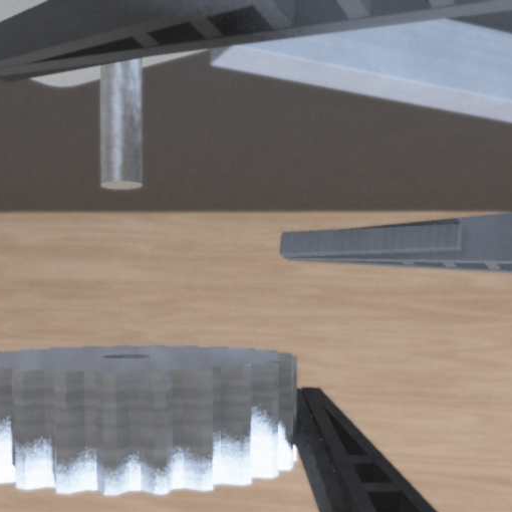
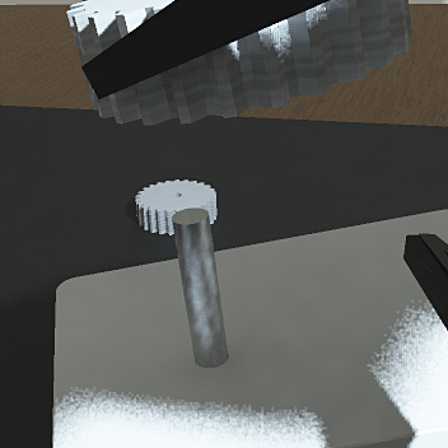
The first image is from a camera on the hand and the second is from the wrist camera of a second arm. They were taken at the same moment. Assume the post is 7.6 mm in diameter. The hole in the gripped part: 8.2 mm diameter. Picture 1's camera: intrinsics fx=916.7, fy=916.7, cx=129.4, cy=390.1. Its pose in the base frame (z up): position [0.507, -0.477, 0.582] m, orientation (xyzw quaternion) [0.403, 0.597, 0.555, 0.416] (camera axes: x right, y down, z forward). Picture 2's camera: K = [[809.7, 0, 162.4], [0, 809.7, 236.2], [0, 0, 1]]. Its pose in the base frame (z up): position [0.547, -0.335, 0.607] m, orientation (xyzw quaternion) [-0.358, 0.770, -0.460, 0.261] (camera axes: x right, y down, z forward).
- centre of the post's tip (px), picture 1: (121, 185)
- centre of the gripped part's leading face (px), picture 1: (127, 356)
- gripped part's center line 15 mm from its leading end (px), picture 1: (128, 446)
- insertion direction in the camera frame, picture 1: [0.00, -1.00, -0.02]
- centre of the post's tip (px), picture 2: (190, 216)
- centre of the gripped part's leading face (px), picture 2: (247, 67)
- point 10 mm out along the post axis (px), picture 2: (183, 170)
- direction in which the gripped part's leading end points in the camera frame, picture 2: [0.23, 0.89, 0.40]
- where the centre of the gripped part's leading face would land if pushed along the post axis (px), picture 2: (264, 229)
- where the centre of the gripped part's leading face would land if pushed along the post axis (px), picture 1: (127, 163)
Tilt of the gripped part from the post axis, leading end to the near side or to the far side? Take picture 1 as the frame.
near side
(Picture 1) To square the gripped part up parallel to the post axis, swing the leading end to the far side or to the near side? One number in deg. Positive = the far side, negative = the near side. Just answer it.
+6
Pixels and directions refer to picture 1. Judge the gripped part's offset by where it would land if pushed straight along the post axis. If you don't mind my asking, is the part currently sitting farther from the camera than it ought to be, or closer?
closer
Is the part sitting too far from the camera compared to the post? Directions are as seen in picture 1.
No
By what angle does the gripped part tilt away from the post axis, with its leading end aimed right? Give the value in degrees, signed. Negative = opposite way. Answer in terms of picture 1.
-1
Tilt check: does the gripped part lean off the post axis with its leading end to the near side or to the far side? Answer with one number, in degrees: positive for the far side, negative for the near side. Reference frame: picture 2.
-2
